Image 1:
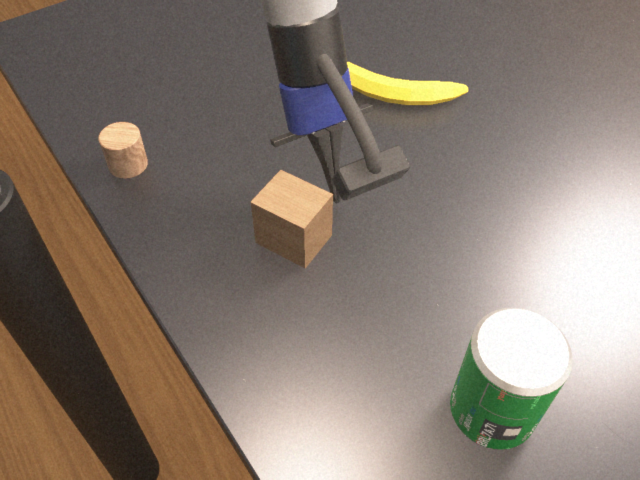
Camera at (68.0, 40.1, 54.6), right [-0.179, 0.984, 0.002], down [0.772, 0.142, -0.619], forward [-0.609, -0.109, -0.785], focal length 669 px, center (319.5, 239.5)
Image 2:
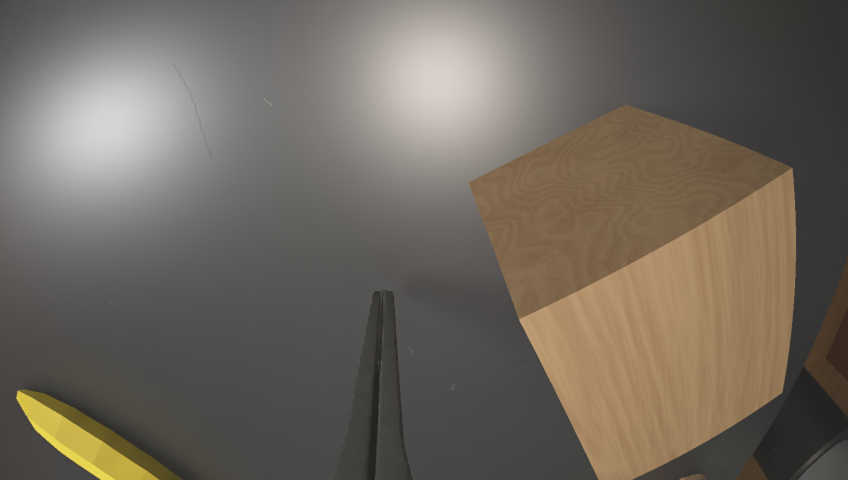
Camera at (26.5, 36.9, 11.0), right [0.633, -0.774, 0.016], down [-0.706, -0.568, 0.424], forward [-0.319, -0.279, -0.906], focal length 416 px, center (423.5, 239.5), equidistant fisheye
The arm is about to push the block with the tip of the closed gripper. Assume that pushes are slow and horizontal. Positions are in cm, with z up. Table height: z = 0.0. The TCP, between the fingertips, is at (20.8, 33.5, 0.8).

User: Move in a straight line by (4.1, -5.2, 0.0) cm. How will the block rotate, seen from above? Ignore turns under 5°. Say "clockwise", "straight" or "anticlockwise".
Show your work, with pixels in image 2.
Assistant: The push goes from (384, 296) to (599, 295).
In image 2, it goes mostly right.
The center of mass is at (629, 284). Projected to the push's height, it's at (594, 241).
The push's line passes below the center of mass.
Pushing right, below the center of mass, turns it counterclockwise.
Answer: anticlockwise
